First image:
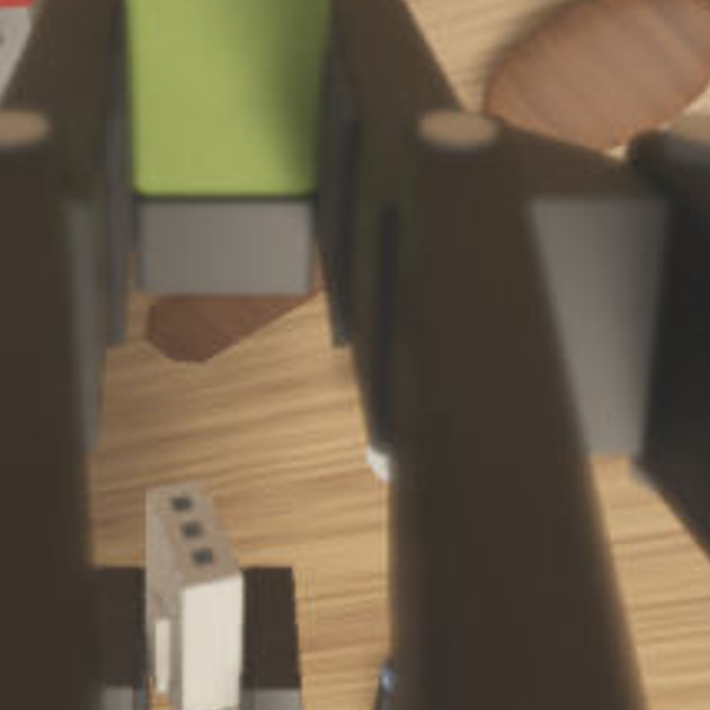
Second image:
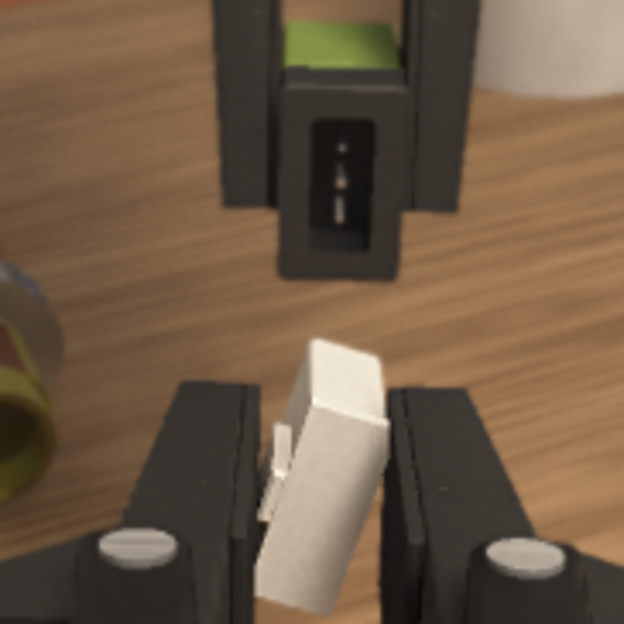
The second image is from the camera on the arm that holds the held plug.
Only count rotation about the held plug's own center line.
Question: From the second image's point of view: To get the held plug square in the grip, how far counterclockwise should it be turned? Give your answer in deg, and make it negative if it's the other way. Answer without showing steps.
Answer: 17
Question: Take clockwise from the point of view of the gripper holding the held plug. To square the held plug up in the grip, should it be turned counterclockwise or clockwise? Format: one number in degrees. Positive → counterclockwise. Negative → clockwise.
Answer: 17
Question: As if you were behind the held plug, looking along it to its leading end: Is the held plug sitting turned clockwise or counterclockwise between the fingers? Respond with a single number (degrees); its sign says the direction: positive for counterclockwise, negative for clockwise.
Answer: -17
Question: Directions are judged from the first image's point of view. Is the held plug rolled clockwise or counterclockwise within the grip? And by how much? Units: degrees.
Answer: Counterclockwise, 17°
